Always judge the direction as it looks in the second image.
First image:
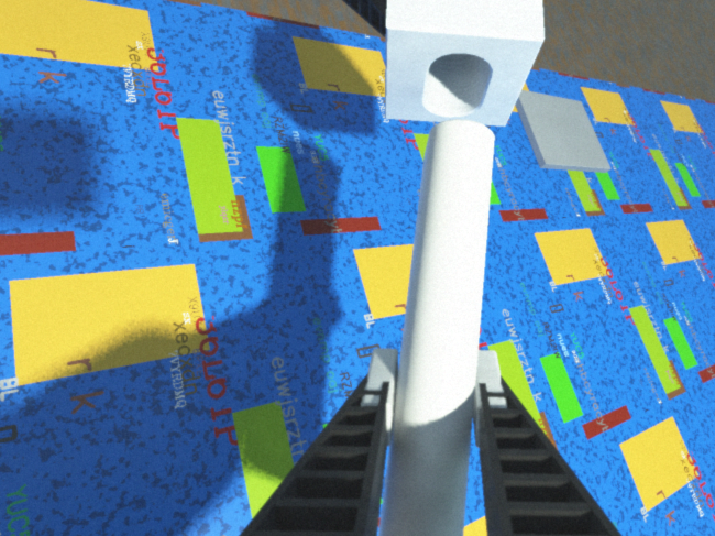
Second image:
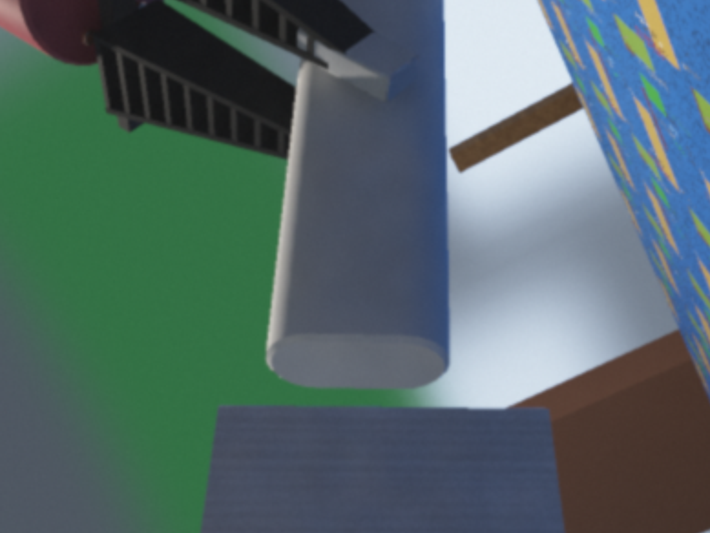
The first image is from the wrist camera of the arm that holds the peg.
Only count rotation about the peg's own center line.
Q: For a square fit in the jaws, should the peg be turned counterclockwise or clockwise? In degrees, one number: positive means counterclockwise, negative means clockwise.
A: -6
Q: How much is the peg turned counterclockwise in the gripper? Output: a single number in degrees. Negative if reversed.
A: 6
